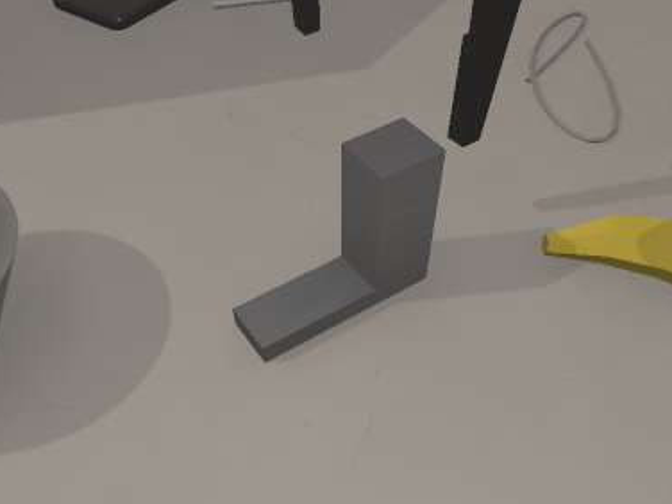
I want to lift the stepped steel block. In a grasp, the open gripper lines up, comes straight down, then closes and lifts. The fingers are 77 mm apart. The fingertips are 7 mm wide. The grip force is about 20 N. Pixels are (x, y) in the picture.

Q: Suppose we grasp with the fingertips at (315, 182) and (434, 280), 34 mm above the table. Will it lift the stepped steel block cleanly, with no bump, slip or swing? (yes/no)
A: yes
